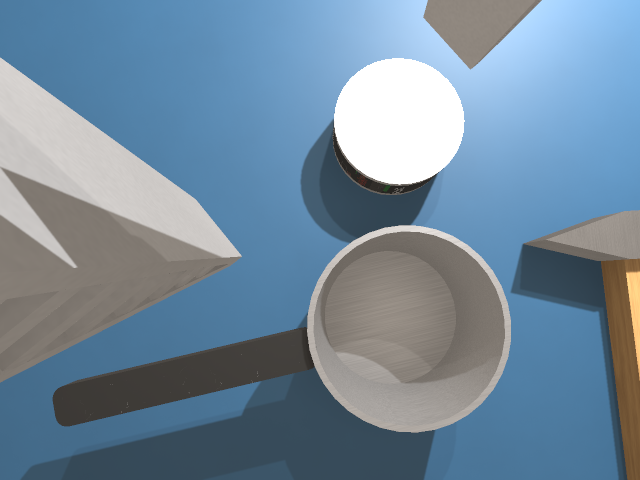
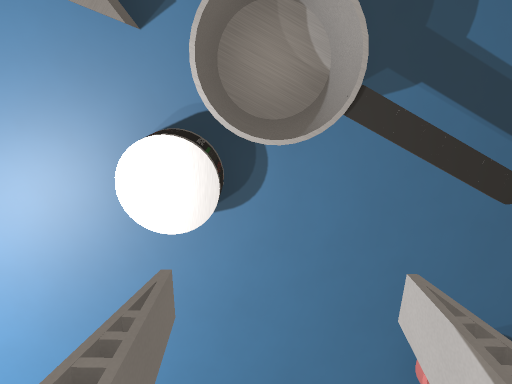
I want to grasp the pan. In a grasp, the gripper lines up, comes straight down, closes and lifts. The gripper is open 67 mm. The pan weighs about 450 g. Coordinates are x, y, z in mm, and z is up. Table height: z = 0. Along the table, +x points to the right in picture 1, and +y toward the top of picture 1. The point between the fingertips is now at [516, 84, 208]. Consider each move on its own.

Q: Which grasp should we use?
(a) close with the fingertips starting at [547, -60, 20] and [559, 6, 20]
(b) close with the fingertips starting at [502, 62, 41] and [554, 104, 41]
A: (a)

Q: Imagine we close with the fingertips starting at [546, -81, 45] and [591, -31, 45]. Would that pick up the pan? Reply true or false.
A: false

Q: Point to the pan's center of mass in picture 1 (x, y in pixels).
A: [379, 323]

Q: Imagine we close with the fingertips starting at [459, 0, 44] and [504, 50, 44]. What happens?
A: A finger hits the pan on the way in.

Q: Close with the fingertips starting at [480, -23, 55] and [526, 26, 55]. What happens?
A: It swings in the fingers, since they grip too far from its center of mass.

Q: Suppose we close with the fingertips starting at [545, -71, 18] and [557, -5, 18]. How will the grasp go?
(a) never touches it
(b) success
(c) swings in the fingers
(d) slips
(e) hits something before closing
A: b
